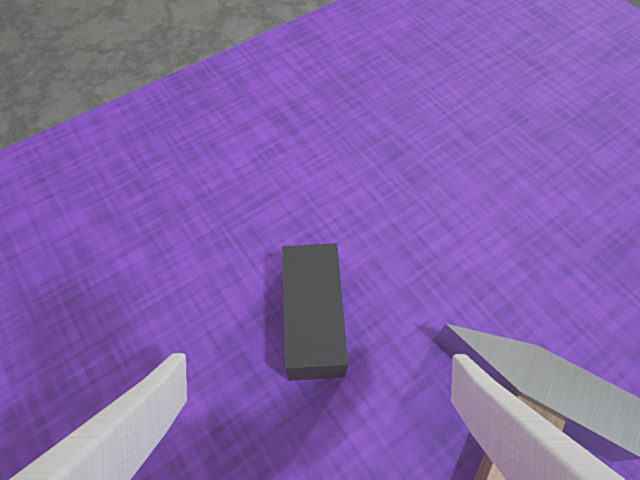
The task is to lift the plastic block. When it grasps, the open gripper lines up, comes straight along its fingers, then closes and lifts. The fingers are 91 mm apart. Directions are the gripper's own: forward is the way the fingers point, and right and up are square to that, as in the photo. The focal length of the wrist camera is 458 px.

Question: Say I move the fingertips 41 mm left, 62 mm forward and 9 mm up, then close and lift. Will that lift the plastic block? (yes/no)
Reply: no

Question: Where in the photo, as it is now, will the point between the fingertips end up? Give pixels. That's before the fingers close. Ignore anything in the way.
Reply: (232, 307)

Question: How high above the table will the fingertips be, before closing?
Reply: 12 mm
